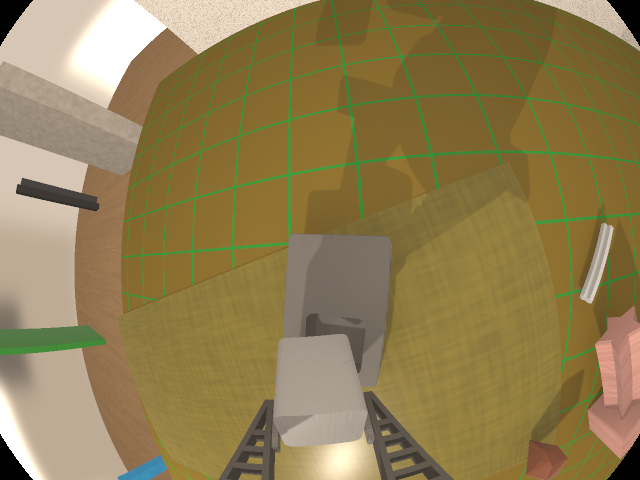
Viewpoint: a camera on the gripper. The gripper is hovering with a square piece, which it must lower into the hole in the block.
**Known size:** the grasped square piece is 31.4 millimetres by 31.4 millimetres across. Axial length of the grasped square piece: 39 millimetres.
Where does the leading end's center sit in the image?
[315, 359]

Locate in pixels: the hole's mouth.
[333, 345]

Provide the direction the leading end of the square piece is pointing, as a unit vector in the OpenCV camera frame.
[-0.08, -0.34, 0.94]

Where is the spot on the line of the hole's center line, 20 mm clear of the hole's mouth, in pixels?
[321, 358]

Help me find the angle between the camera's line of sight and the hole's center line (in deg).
25

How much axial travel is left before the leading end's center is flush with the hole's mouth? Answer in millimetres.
13 mm

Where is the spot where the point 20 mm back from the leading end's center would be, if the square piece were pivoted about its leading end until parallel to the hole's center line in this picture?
[298, 376]

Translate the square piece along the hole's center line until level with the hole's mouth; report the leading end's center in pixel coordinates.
[323, 350]

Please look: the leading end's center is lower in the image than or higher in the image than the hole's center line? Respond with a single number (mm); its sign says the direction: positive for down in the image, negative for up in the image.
4

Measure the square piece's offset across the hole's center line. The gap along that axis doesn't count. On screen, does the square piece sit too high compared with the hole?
No

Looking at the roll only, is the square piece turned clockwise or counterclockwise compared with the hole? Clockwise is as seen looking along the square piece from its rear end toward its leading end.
Counterclockwise

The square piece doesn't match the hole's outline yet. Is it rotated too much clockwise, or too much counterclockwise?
It's rotated too much counterclockwise.

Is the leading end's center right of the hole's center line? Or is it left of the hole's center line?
Left

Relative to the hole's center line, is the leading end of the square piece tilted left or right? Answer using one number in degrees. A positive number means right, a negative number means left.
-21

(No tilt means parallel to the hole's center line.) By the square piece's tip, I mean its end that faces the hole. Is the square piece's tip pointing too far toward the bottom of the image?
No

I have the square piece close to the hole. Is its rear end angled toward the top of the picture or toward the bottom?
Bottom
